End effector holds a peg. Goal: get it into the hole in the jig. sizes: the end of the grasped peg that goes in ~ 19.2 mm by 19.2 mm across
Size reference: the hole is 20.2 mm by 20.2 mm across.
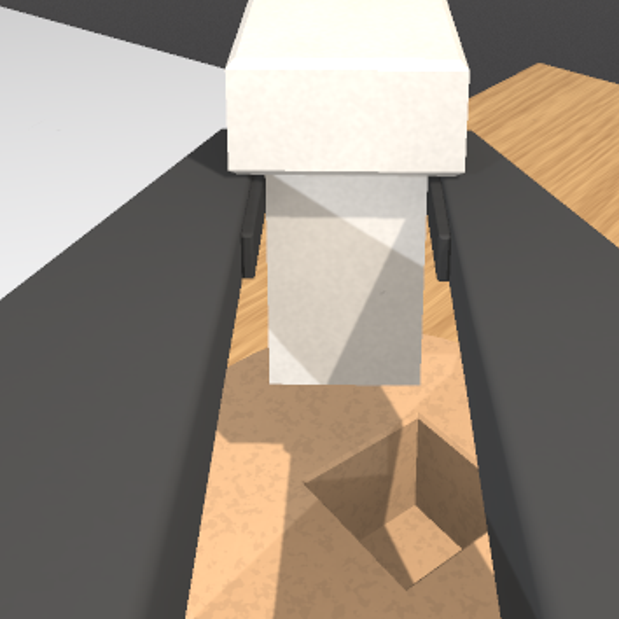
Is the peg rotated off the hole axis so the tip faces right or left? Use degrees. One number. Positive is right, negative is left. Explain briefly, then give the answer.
Tip at (345, 337)
30 mm back along its center line: (346, 137)
If it were straight, that would be at (346, 137)
The difference has a component of 0.0 px left
At about 7.83 px/mm, that's 0.0 / 7.83 = 0.0 mm
Its back end leans asin(0.0 / 30) = 0° that way
Final answer: 0

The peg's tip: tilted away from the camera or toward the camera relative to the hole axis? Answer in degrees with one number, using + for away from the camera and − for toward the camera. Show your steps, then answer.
If it were straight, the peg would be seen about 54° from end-on
It's seen about 54° from end-on
Its back end leans 54 - 54 = 0°
Final answer: 0

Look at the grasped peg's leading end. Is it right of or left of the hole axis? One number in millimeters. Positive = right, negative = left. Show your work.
Tip at (345, 337), hole at (412, 491)
Gap along the axis ≈ 15.6 mm
Pushed straight in, it lands at (344, 431)
Its miss has a component of 69.5 px left
Scale that way ≈ 7.34 px/mm
Offset = 69.5 / 7.34 = 9.5 mm
Final answer: -9.5

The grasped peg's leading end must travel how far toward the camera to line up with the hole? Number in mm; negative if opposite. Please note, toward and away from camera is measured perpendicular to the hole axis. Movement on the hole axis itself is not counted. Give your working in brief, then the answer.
Tip at (345, 337), hole at (412, 491)
Gap along the axis ≈ 15.6 mm
Pushed straight in, it lands at (344, 431)
Its miss has a component of 56.9 px away from the camera
Scale that way ≈ 5.49 px/mm
Offset = 56.9 / 5.49 = 10.4 mm
Final answer: +10.4

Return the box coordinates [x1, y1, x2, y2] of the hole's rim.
[305, 415, 523, 585]

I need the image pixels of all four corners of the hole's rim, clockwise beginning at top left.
(305, 480), (418, 415), (523, 502), (406, 585)
